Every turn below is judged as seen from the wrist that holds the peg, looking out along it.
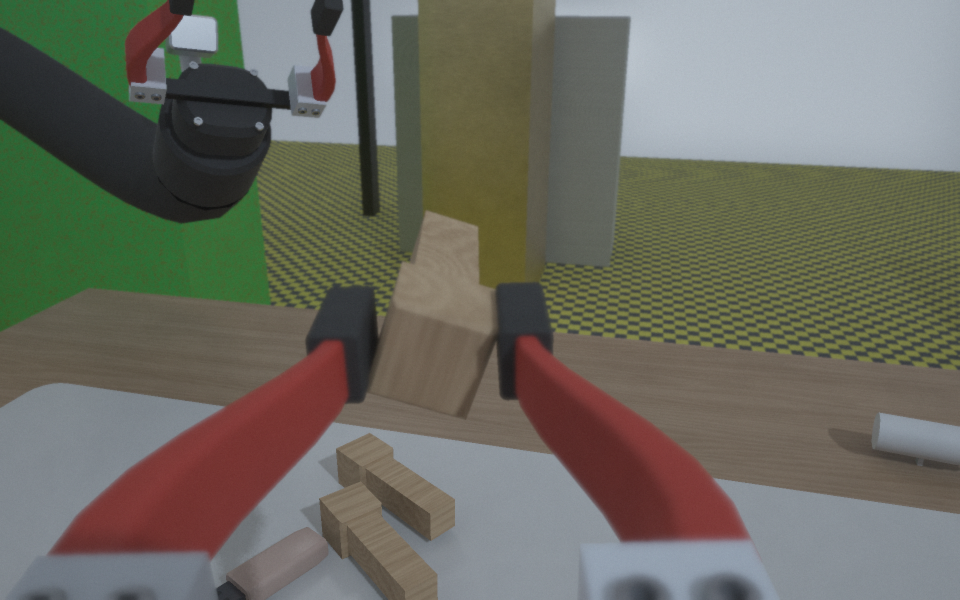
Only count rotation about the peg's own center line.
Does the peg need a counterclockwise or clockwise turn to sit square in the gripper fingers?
Counterclockwise
